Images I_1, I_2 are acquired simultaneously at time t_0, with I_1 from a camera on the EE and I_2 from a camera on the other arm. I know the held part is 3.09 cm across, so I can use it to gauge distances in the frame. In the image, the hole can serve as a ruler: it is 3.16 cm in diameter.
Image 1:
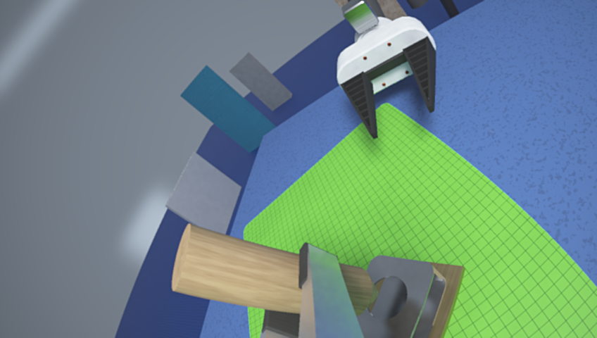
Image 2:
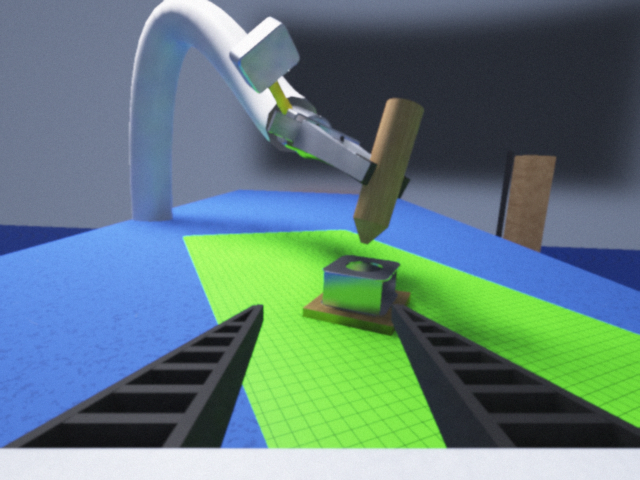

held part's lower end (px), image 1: (374, 294)
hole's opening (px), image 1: (386, 297)
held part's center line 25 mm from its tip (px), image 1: (345, 290)
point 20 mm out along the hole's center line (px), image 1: (372, 289)
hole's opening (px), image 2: (364, 266)
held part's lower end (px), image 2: (364, 243)
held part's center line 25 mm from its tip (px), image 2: (372, 215)
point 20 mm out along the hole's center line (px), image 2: (365, 243)
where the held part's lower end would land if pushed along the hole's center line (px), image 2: (362, 265)
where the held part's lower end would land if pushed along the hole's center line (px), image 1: (387, 301)

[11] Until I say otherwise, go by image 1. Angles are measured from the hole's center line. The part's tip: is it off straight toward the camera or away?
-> Toward, by 7°.

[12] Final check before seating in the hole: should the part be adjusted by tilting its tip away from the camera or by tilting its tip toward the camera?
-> It should be adjusted by tilting its tip 7° away from the camera.

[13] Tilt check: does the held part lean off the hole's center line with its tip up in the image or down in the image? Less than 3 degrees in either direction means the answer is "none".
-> up

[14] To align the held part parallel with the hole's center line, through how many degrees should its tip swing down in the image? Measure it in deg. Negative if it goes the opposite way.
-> 15

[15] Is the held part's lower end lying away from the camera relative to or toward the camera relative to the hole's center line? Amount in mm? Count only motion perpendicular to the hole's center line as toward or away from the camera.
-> 2.6 mm toward

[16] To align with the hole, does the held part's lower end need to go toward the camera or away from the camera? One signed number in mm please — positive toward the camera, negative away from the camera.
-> -2.6

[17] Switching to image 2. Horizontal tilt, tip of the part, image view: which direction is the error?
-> Left

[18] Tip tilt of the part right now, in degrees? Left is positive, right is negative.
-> +13°
